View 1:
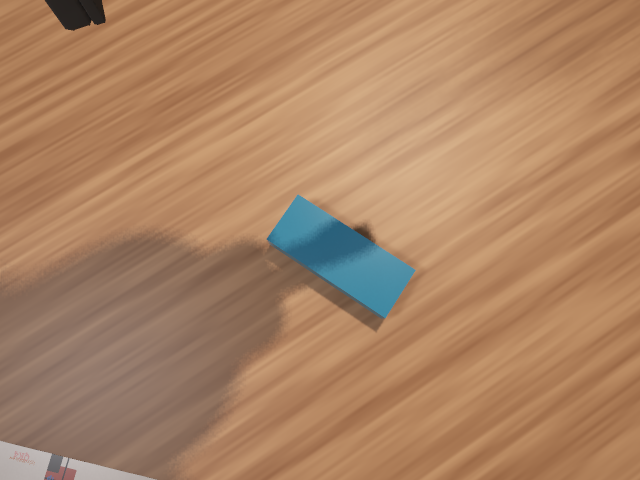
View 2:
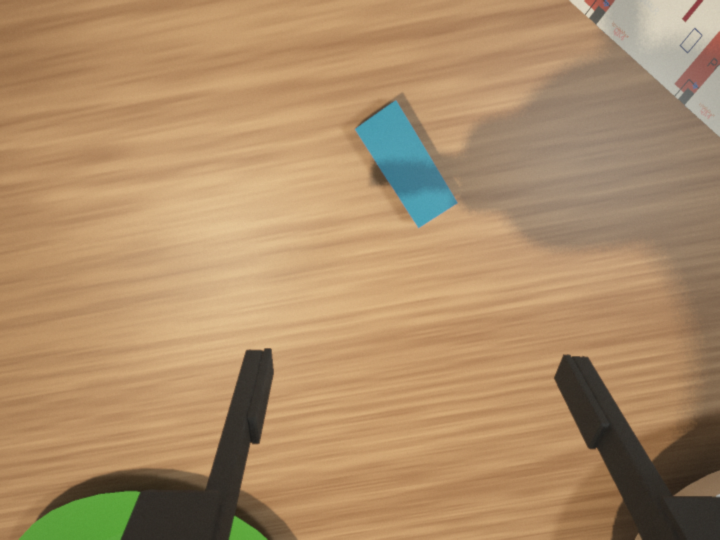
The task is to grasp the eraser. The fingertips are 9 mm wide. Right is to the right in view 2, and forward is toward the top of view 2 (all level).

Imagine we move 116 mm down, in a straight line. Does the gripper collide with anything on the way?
Yes

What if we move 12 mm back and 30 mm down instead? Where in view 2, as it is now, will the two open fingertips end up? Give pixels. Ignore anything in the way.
(290, 344) and (514, 349)
